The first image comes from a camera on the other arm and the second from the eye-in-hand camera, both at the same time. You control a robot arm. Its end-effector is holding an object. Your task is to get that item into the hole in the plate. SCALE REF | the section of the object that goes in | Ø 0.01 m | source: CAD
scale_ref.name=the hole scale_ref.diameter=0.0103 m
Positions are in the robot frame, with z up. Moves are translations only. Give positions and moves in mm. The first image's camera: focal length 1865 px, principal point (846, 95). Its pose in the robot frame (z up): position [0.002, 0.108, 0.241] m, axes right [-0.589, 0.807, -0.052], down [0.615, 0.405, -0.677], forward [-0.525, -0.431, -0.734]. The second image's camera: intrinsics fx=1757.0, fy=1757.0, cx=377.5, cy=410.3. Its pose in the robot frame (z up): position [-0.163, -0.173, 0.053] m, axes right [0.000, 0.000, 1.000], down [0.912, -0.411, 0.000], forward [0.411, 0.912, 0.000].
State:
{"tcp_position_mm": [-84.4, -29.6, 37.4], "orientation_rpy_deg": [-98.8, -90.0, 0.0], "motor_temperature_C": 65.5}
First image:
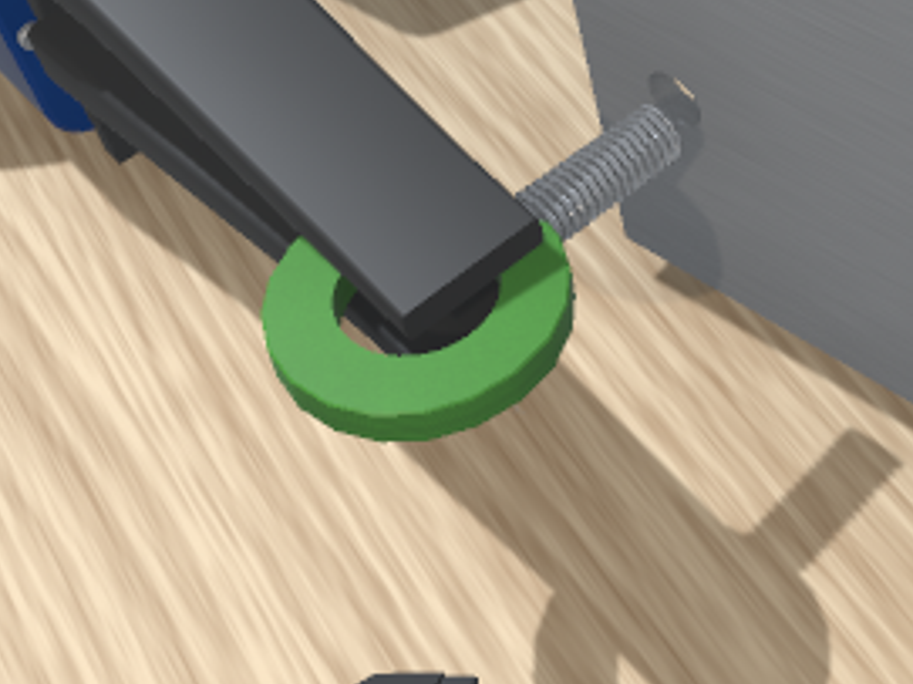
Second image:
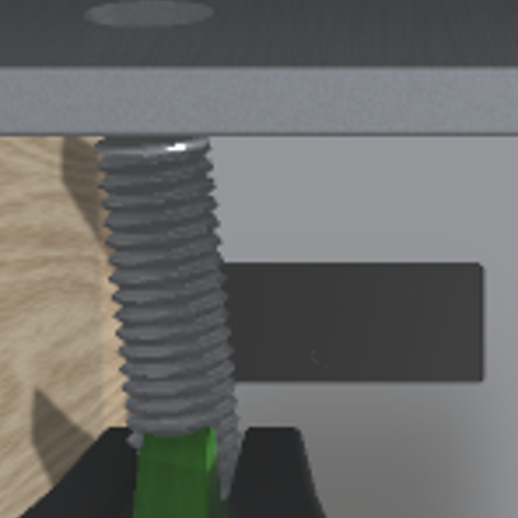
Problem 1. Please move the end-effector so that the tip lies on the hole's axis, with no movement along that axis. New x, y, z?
[-84.4, -31.7, 38.0]
